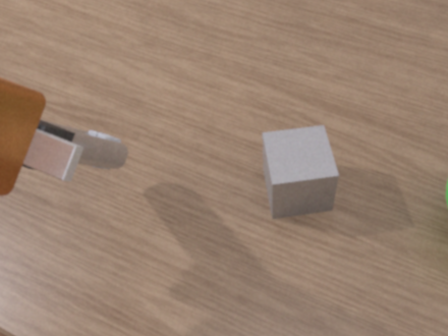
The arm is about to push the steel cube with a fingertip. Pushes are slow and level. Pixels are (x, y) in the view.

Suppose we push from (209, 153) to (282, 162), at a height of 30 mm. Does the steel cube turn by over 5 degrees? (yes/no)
no
